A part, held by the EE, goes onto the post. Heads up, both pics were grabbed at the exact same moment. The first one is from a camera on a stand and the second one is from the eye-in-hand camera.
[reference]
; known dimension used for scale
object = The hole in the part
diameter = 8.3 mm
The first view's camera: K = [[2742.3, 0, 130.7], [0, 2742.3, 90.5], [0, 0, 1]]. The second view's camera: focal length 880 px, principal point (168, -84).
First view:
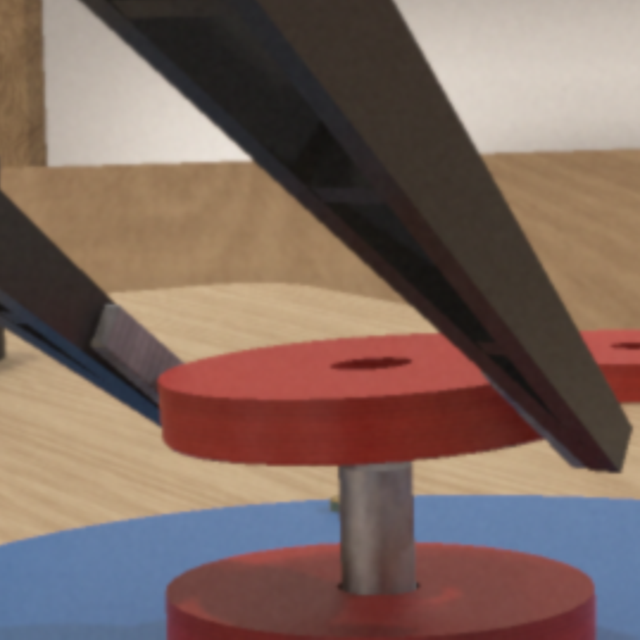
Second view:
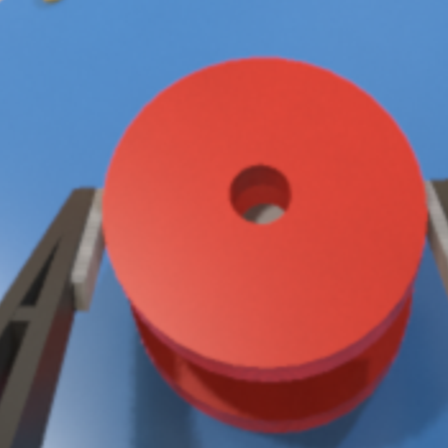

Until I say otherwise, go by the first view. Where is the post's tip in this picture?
(375, 464)
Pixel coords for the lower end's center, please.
(375, 426)
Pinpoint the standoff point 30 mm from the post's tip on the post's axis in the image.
(366, 164)
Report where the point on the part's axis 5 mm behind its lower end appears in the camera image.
(371, 377)
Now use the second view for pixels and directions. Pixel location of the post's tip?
(265, 228)
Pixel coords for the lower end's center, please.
(263, 213)
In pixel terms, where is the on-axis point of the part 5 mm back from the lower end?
(260, 197)
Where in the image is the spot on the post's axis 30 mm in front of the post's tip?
(259, 119)
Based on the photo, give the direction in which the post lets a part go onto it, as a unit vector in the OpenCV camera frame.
[0.10, 0.68, 0.72]
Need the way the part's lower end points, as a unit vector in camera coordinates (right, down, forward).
[0.14, 0.66, 0.73]
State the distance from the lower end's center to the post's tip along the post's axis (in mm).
3.7 mm
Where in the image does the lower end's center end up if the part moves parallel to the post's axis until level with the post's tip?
(263, 224)
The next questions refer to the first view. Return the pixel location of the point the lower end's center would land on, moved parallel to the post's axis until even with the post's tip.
(376, 463)
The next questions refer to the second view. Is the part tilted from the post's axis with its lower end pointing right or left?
Right
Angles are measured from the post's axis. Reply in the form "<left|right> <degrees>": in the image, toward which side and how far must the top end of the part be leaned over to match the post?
right 2
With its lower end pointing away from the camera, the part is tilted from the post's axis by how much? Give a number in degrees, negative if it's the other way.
1
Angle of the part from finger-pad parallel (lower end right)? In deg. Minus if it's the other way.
2
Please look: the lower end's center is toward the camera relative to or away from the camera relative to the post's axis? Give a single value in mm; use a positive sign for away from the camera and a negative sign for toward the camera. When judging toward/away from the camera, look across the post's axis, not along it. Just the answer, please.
0.6
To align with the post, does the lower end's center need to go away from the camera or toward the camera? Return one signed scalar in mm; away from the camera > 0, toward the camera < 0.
-0.6
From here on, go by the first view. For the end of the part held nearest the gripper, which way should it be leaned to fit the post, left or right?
right
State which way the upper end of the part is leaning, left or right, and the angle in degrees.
Left, 3 degrees
